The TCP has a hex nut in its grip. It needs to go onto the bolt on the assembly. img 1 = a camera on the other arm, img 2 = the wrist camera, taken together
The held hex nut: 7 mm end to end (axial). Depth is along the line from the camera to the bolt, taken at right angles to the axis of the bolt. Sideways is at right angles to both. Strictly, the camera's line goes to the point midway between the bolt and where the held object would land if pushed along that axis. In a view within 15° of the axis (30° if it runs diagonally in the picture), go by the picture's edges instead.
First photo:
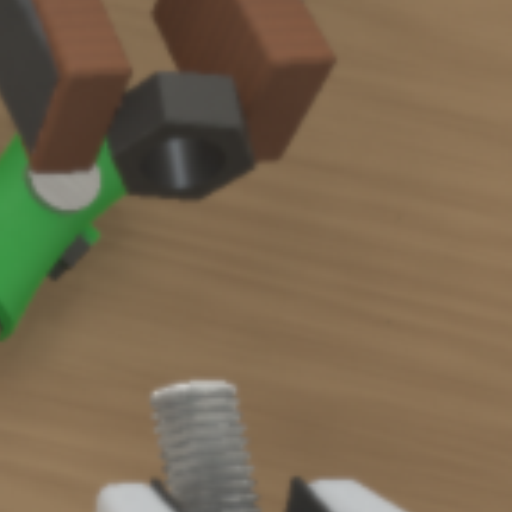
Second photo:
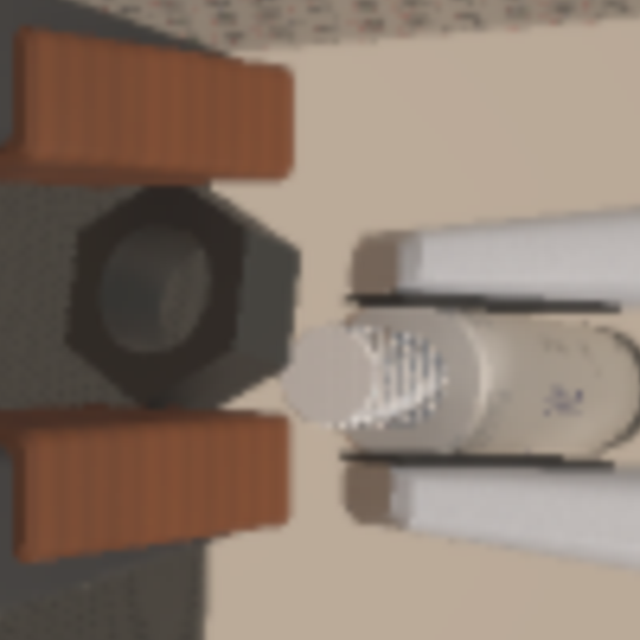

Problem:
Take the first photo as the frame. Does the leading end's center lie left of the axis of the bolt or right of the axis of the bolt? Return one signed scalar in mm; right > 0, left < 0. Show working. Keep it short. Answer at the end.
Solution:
Leading end at [182, 163], bolt at [191, 392]
Gap along the axis ≈ 24.3 mm
Pushed straight on, it lands at [232, 392]
Its miss has a component of 39.5 px right
Scale that way ≈ 11.34 px/mm
Offset = 39.5 / 11.34 = 3.5 mm
So: +3.5

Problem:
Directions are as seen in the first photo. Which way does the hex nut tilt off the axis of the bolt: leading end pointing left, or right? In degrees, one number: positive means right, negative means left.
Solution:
-2

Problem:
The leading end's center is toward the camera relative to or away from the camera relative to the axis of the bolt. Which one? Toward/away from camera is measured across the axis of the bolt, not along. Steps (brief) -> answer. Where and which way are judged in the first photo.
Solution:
The first photo: leading end at [182, 163], bolt at [191, 392]
The second photo: leading end at [212, 309], bolt at [327, 376]
Let g be the gap along the axis, d the offset away from the first photo's camera, and s the offset to the right in the first photo
s ≈ 3.5 mm
In the first photo it looks 23.2 mm out along the axis: 0.97 g - 0.24 d = 23.2
In the second photo it looks 7.6 mm out along the axis: 0.3 g + 0.88 d - 0.38 s = 7.6
Solving: g = 24.4 mm, d = 1.8 mm
So: Away

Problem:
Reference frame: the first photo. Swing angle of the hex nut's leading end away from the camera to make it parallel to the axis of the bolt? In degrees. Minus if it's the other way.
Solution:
+15

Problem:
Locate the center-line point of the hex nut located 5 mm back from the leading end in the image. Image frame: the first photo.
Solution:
[176, 126]

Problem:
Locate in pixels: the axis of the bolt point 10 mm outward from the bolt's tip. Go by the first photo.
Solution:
[171, 293]

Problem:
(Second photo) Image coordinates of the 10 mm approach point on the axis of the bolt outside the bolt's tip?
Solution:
[285, 373]

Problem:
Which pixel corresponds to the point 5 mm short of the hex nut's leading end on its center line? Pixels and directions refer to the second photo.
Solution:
[169, 293]

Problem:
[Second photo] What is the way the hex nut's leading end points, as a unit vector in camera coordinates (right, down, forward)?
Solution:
[0.57, 0.16, 0.81]

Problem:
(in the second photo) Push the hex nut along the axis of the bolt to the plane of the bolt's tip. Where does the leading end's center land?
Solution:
[325, 322]

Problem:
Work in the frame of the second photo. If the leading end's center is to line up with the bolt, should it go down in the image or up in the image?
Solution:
Down

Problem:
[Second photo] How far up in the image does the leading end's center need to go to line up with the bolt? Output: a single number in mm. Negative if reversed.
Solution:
-3.9
